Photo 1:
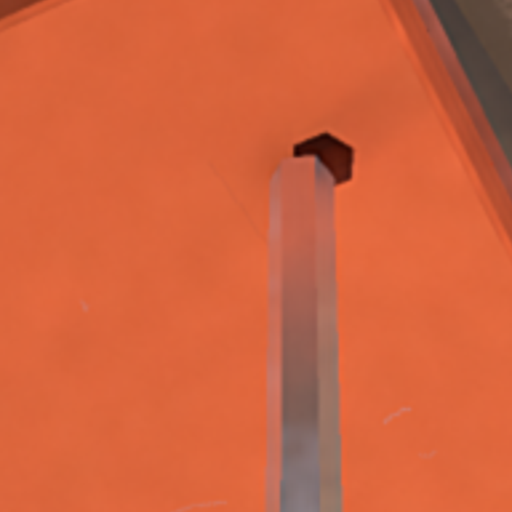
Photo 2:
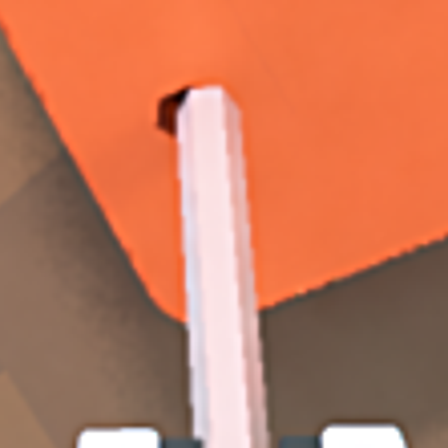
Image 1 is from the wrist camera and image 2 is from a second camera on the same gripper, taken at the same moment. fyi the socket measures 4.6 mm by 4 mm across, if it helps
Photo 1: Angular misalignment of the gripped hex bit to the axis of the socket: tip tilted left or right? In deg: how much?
1° left
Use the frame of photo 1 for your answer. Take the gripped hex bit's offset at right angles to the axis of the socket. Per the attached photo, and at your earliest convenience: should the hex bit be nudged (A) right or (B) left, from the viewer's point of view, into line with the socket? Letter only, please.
A
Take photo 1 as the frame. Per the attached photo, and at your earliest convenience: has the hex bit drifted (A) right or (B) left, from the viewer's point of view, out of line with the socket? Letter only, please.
B
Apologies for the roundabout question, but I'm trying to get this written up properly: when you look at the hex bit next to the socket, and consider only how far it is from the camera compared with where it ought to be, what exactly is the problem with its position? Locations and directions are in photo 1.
It's too far from the camera
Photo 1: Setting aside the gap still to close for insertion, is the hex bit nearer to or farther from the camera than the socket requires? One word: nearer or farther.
farther
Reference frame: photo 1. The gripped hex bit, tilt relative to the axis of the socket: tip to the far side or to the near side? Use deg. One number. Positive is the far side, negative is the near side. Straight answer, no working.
-4
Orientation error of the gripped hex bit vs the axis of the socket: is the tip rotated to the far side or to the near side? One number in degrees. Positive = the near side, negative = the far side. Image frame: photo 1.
4
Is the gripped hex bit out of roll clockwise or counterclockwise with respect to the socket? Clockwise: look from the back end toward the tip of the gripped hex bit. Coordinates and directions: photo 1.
clockwise
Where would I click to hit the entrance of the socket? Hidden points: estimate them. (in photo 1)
(323, 162)
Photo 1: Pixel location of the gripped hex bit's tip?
(301, 177)
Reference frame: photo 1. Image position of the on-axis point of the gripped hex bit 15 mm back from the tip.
(302, 329)
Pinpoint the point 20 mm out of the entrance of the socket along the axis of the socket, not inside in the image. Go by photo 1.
(320, 350)
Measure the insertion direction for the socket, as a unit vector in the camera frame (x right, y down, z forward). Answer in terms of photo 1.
[0.00, -0.67, 0.75]
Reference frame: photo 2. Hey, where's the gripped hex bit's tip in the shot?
(208, 110)
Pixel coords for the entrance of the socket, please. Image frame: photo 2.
(186, 114)
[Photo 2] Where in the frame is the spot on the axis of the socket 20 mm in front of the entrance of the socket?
(201, 285)
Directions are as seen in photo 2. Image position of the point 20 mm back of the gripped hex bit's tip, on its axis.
(218, 264)
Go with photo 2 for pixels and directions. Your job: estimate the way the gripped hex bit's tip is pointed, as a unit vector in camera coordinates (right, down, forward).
[0.00, -0.59, 0.81]
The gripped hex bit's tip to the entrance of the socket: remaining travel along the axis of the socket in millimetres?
1 mm
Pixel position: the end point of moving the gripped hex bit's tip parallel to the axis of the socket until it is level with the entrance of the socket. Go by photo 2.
(207, 105)
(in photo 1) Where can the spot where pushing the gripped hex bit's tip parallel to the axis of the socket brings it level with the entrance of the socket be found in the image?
(301, 171)
